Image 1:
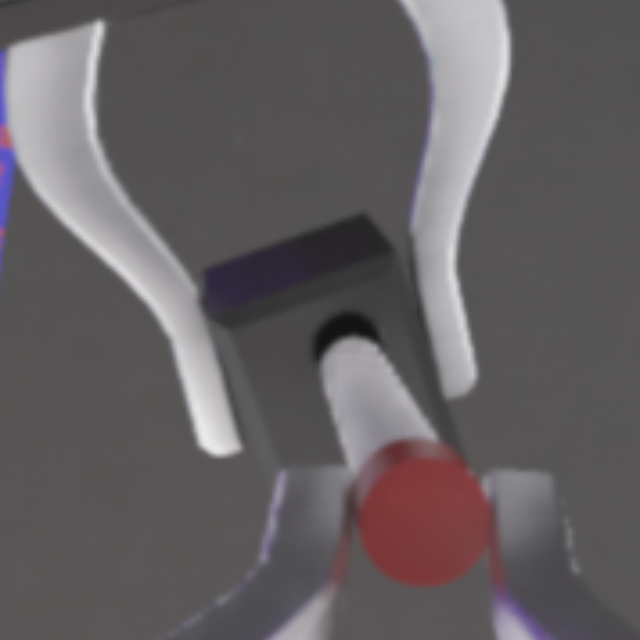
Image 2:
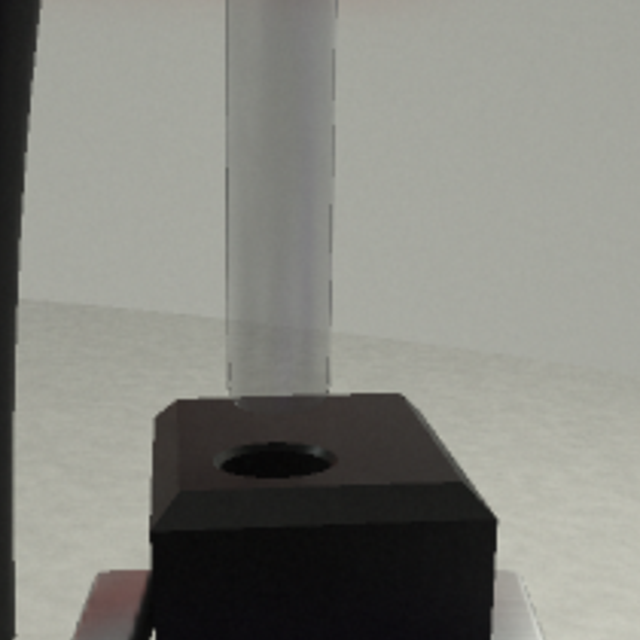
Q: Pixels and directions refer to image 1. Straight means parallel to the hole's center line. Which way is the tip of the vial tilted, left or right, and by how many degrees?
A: Right, 2.3 degrees

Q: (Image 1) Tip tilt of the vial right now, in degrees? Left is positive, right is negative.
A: -2.3°

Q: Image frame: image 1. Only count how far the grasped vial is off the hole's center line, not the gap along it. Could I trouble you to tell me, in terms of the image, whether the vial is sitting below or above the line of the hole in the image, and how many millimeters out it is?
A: Below, 1.9 mm

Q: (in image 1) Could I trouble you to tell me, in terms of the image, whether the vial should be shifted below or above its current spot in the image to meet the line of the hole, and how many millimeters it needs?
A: Above, 1.9 mm

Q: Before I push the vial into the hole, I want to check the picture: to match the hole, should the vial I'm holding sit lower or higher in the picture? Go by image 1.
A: higher

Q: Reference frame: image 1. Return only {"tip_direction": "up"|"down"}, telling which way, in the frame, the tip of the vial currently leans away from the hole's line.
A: {"tip_direction": "down"}

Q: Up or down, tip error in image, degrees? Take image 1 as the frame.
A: Down 6.2°

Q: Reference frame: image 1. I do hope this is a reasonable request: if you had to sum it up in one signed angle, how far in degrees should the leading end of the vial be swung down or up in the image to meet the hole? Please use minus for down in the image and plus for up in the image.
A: +6.2°
